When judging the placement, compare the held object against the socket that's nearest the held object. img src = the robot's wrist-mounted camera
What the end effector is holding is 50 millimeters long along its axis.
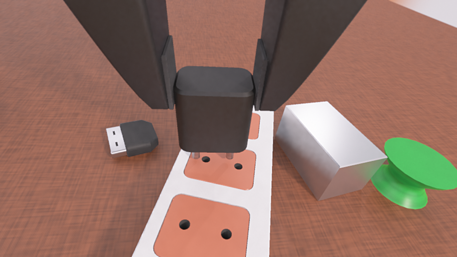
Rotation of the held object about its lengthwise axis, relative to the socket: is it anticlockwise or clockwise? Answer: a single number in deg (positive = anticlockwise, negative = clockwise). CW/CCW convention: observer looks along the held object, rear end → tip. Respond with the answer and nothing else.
12

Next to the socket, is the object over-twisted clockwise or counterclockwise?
counterclockwise

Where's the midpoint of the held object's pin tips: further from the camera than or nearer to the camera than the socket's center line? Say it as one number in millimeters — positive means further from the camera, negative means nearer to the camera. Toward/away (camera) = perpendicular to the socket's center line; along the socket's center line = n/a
1.1

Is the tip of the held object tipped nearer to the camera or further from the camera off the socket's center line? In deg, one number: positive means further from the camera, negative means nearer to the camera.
1

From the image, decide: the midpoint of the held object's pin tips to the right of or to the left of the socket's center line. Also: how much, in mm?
5.6 mm left

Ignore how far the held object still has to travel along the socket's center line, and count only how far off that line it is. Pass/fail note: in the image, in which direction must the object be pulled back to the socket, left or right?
Right

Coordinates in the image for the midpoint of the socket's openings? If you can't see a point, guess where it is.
(222, 162)

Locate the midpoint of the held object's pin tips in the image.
(213, 157)

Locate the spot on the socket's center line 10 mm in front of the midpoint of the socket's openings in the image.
(224, 150)

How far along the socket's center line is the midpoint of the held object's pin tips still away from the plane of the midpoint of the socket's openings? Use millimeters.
2.3 mm

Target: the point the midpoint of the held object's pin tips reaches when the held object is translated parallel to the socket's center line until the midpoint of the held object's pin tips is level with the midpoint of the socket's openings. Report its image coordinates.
(212, 159)
